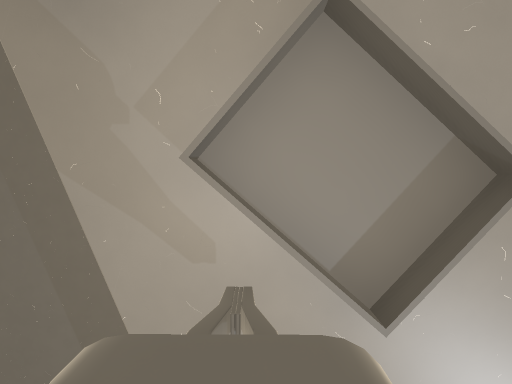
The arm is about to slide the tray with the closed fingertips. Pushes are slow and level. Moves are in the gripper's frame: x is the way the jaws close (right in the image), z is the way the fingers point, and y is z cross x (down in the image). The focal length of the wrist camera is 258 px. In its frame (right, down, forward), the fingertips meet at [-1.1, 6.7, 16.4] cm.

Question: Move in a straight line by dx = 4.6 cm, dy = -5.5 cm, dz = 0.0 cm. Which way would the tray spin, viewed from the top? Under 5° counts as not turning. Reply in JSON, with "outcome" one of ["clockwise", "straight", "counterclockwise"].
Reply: {"outcome": "straight"}

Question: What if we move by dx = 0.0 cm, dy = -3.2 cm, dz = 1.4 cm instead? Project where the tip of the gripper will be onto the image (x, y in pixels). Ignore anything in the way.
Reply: [240, 242]

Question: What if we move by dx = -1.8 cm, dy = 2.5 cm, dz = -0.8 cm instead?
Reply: [209, 343]
